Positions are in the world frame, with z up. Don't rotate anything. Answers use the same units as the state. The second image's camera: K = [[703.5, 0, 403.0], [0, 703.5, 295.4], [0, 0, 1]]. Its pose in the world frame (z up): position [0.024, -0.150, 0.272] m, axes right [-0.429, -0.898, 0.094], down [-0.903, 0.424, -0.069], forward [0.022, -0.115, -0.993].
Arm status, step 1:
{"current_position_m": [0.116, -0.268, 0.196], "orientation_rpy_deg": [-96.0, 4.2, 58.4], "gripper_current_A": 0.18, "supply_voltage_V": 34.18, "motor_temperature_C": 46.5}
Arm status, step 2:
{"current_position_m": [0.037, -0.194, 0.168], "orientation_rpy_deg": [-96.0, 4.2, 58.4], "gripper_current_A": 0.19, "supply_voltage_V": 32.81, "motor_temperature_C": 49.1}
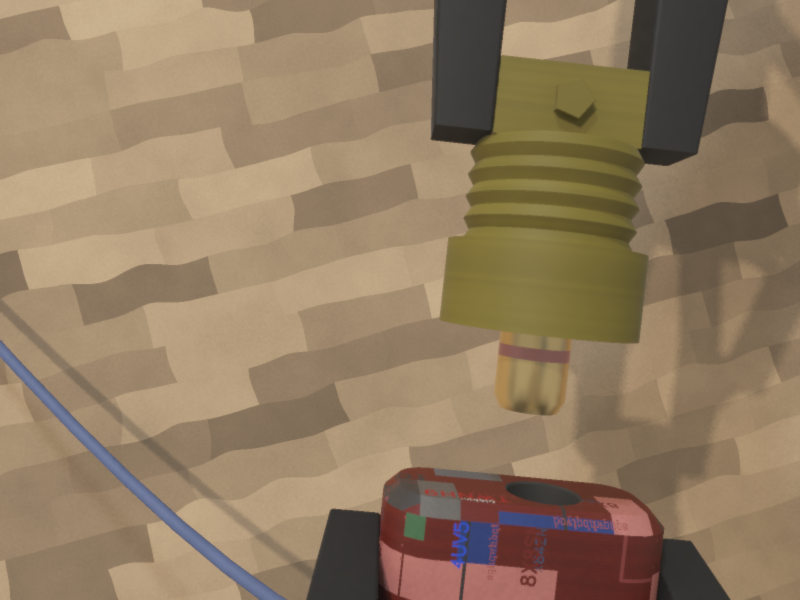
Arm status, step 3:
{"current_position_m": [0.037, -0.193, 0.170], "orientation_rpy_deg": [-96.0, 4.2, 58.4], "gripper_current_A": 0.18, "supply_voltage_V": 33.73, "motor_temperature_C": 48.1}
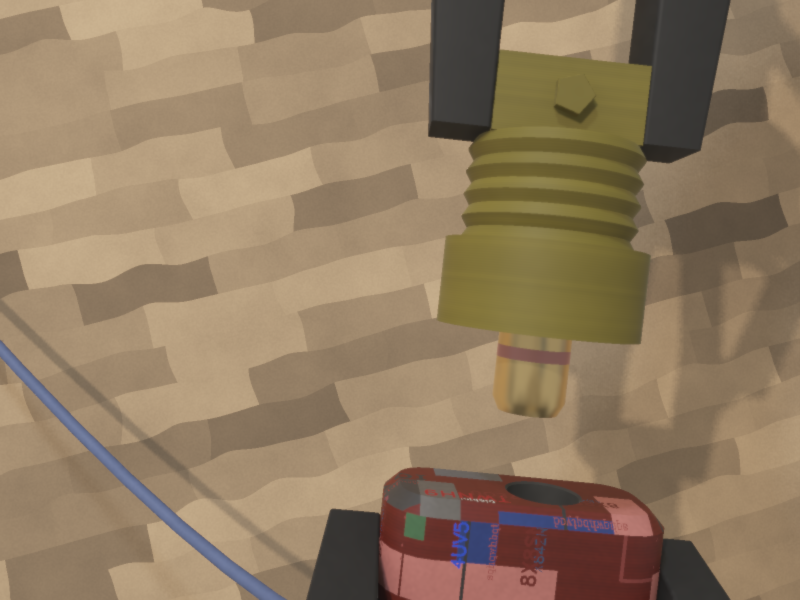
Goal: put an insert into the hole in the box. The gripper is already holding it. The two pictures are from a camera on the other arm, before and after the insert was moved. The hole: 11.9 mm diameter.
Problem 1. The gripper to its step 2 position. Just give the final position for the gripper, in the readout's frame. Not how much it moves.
[0.037, -0.194, 0.168]

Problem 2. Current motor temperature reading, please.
48.1 C

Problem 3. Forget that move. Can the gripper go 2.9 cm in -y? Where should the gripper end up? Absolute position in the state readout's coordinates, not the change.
[0.037, -0.222, 0.170]
